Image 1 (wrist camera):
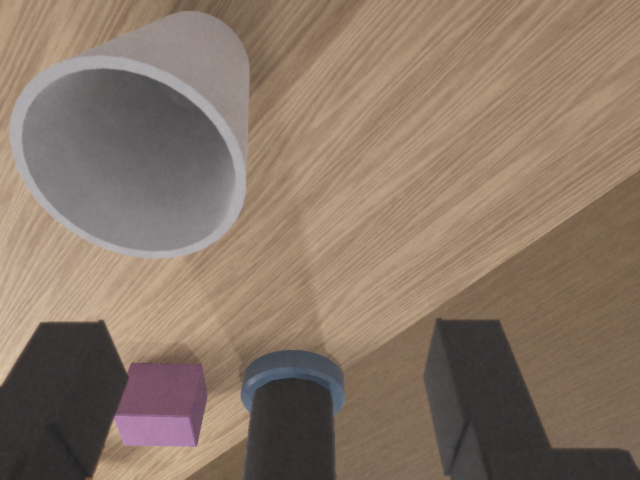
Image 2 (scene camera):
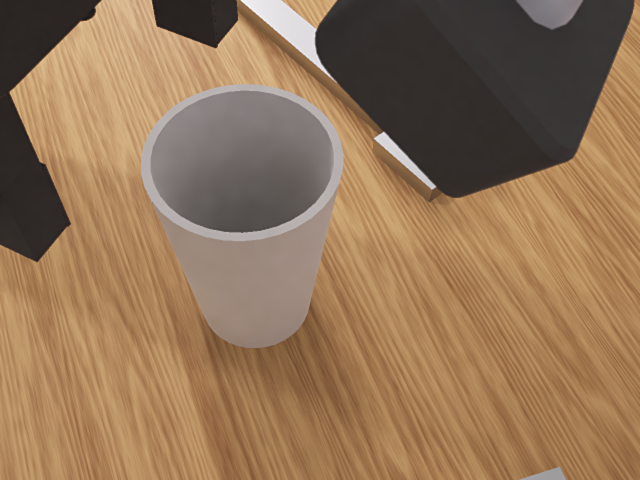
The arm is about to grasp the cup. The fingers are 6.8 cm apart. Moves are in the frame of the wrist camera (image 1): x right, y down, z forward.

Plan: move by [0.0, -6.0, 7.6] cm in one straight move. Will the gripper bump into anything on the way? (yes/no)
no

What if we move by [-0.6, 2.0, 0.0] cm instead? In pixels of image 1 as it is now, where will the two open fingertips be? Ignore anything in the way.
[91, 440] and [402, 438]

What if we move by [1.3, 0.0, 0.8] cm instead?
[187, 341] and [475, 340]

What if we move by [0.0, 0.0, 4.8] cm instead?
[182, 314] and [393, 313]

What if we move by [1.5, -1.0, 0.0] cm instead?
[184, 305] and [496, 303]

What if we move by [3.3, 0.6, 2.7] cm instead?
[279, 349] and [525, 348]

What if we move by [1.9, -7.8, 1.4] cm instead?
[217, 20] and [491, 19]

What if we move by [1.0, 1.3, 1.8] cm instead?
[189, 383] and [452, 381]
